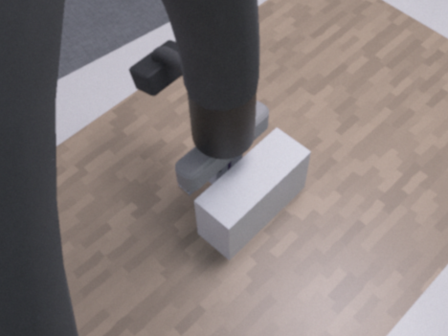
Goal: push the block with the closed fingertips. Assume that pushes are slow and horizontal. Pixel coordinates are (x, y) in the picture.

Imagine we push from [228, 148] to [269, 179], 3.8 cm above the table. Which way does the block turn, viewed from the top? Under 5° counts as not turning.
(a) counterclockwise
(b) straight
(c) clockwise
c
